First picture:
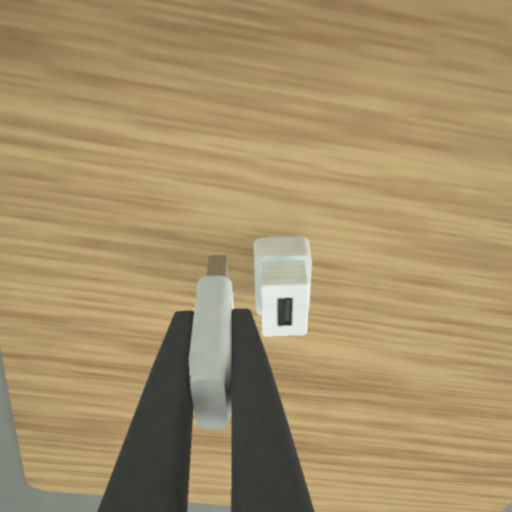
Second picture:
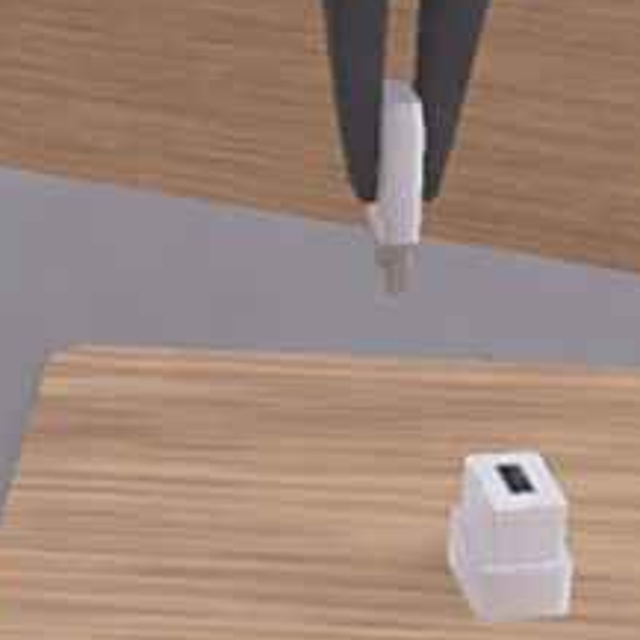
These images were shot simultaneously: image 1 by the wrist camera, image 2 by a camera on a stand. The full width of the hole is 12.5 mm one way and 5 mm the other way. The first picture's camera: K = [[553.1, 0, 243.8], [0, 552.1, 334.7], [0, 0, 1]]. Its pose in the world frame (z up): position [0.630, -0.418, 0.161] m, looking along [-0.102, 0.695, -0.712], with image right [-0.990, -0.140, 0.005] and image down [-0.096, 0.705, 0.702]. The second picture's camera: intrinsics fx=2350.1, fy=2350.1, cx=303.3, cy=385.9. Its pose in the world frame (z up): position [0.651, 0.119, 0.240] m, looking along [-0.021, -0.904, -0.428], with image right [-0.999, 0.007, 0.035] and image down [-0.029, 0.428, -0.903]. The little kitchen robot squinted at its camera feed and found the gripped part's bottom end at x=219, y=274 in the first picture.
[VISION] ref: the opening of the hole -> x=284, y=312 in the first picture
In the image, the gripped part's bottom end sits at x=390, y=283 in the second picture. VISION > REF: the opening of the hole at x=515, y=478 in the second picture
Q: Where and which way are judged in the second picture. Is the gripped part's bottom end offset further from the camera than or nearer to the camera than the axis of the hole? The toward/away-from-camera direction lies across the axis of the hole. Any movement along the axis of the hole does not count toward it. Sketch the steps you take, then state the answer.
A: The second picture: leading end at x=390, y=283, hole at x=515, y=478
The first picture: leading end at x=219, y=274, hole at x=284, y=312
Let g be the gap along the axis, d the offset away from the second picture's camera, and s the offset to the right in the second picture
s ≈ -28.0 mm
In the second picture it looks 38.3 mm out along the axis: 0.89 g + 0.46 d + 0.02 s = 38.3
In the first picture it looks -11.0 mm out along the axis: 0.67 g - 0.69 d + 0.25 s = -11.0
Solving: g = 27.1 mm, d = 32.1 mm
So: further

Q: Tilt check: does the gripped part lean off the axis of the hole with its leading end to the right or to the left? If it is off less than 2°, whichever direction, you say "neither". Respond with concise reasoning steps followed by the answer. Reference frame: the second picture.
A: Leading end at x=390, y=283
30 mm back along its center line: x=395, y=146
If it were straight, that would be at x=397, y=146
The difference has a component of 2.5 px to the left
At about 4.94 px/mm, that's 2.5 / 4.94 = 0.5 mm
Its tail end leans asin(0.5 / 30) = 1° that way, so its leading end points to the right
So: neither

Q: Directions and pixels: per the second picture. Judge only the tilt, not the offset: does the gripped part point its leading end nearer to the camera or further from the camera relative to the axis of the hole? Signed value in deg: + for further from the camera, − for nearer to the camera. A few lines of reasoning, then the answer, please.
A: If it were straight, the gripped part would be seen about 67° from end-on
It's seen about 67° from end-on
Its tail end leans 67 - 67 = 0°
So: 0

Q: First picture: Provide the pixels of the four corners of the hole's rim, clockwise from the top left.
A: x=277, y=298, x=292, y=297, x=292, y=325, x=277, y=325

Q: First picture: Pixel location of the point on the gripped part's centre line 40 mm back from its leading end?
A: x=210, y=399

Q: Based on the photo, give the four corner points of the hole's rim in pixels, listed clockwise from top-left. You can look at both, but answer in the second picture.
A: x=495, y=465, x=518, y=463, x=535, y=492, x=511, y=494

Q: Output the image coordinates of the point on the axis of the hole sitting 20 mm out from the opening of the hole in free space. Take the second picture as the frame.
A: x=522, y=388

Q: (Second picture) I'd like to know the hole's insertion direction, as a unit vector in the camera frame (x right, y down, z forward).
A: [-0.03, 0.90, 0.43]

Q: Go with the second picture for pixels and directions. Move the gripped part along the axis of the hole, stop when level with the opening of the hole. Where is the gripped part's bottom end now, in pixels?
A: x=383, y=400

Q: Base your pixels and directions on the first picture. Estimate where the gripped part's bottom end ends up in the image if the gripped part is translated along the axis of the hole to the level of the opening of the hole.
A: x=221, y=214
